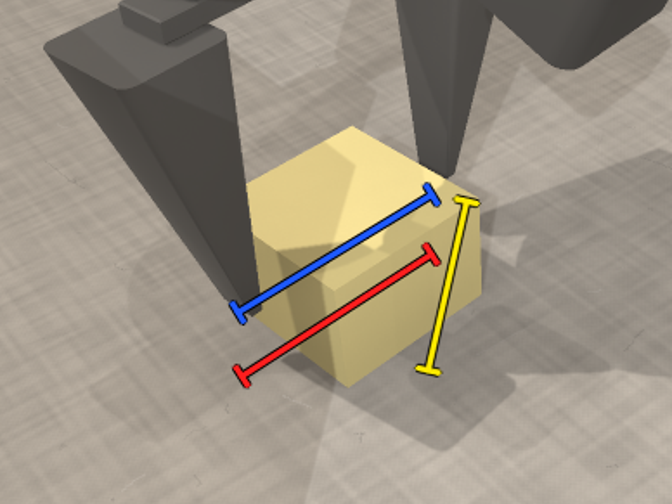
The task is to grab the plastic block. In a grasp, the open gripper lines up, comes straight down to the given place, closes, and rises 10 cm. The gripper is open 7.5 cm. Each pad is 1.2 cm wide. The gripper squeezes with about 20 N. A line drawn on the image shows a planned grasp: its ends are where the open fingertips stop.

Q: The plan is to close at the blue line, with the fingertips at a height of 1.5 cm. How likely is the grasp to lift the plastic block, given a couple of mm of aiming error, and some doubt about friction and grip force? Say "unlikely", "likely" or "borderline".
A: likely
